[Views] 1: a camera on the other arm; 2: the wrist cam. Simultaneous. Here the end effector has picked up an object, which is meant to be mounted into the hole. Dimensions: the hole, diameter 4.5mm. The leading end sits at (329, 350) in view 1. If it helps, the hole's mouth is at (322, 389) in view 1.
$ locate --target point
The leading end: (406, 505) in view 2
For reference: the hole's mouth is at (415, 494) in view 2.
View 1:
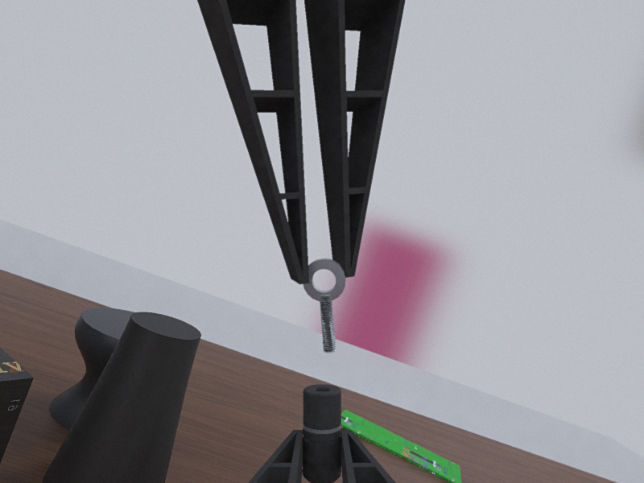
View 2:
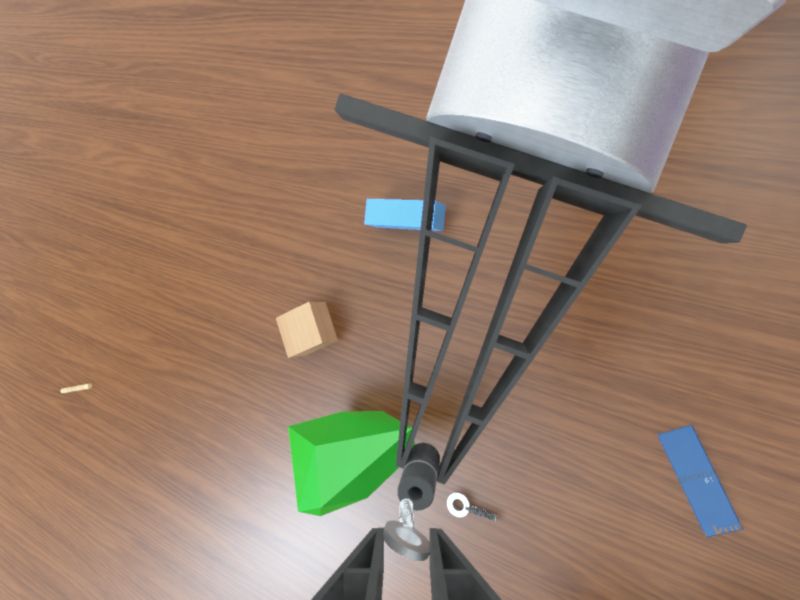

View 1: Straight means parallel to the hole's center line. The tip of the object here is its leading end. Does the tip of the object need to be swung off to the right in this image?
No.

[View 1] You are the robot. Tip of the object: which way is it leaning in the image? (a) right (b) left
a

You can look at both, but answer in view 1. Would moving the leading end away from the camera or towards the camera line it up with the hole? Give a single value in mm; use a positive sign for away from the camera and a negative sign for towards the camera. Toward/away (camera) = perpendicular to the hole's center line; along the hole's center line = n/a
2.7
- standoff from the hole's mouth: 12.2 mm
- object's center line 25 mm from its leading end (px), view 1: (323, 269)
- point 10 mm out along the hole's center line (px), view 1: (322, 355)
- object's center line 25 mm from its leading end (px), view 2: (406, 546)

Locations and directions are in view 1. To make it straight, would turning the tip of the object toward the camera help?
Yes

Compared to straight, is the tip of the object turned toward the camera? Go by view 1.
No
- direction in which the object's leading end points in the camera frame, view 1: [0.07, 0.99, 0.12]
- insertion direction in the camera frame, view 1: [-0.01, 1.00, -0.06]
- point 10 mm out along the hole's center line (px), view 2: (411, 511)
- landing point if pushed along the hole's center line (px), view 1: (329, 391)

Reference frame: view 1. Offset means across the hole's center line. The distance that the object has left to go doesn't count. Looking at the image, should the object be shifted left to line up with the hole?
Yes

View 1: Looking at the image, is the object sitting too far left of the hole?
No
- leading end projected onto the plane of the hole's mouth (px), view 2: (411, 484)

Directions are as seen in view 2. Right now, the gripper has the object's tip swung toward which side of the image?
Left

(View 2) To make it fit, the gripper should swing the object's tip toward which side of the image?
Right
